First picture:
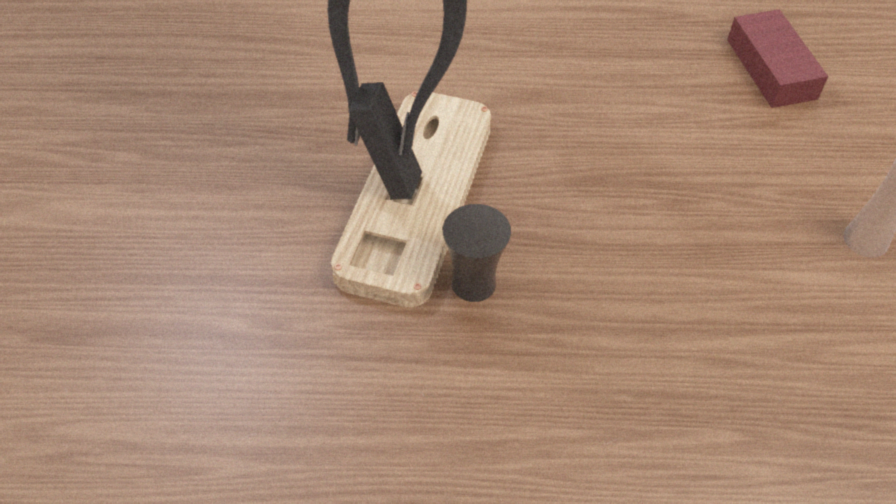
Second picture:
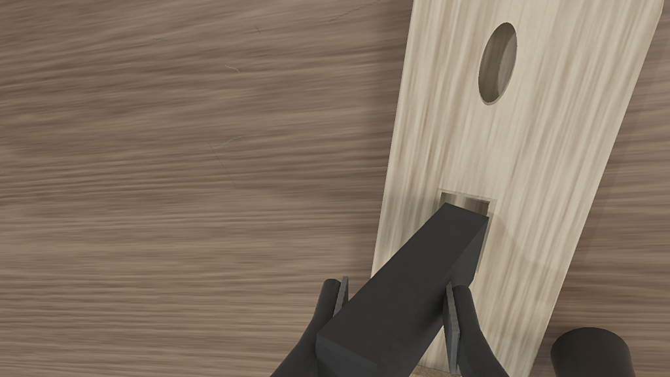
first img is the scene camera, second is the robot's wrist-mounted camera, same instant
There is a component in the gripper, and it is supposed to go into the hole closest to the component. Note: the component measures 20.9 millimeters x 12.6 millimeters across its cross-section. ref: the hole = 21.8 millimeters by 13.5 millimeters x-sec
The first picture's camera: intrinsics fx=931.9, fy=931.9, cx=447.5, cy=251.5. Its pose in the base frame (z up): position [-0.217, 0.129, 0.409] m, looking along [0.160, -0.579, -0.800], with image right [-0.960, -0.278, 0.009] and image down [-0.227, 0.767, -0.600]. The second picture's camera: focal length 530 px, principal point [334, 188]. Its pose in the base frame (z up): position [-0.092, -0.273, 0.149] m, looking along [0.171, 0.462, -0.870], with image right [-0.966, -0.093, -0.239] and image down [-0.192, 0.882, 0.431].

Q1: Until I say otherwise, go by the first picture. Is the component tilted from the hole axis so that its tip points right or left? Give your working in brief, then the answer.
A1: Tip at [407, 186]
50 mm back along its center line: [376, 120]
If it were straight, that would be at [404, 123]
The difference has a component of 28.1 px left
At about 1.94 px/mm, that's 28.1 / 1.94 = 14.5 mm
Its tail end leans asin(14.5 / 50) = 17° that way, so its tip points right
Answer: Right
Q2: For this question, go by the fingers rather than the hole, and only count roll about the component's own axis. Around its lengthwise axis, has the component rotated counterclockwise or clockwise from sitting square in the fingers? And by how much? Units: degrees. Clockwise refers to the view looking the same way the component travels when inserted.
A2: Clockwise, 7°
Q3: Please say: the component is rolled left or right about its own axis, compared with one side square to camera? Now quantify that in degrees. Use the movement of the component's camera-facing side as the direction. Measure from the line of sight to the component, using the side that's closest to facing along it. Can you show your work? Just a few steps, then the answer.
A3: Across its tip, its midline runs from [398, 186] to [416, 186]
Square to the camera, that would run from [398, 190] to [416, 182]
So it's rolled about 35° left
Answer: Left, 35°
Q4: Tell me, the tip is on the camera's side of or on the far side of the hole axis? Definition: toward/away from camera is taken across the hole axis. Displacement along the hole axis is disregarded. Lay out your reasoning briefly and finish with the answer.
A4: The first picture: tip at [407, 186], hole at [406, 186]
The second picture: tip at [460, 240], hole at [457, 231]
Let g be the gap along the axis, d the offset away from the first picture's camera, and s the offset to the right in the first picture
s ≈ 0.7 mm
In the first picture it looks -0.1 mm out along the axis: 0.66 g + 0.76 d = -0.1
In the second picture it looks 2.3 mm out along the axis: 0.5 g - 0.85 d - 0.18 s = 2.3
Solving: g = 1.9 mm, d = -1.8 mm
Answer: Camera's side
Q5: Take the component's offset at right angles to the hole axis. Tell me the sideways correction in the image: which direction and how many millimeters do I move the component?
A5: Left, 0.7 mm
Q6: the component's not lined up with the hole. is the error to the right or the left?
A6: to the right
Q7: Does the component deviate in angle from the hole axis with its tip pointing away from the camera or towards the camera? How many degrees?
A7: Towards, 6°
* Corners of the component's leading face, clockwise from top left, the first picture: [403, 174], [421, 174], [411, 199], [393, 199]
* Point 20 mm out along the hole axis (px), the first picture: [405, 162]
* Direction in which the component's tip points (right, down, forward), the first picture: [0.29, 0.64, 0.71]
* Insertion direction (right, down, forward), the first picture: [-0.01, 0.60, 0.80]
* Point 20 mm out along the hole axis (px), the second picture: [454, 271]
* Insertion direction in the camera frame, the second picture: [0.24, -0.43, 0.87]
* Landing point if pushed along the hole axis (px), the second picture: [461, 236]
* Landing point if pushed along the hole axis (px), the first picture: [407, 188]
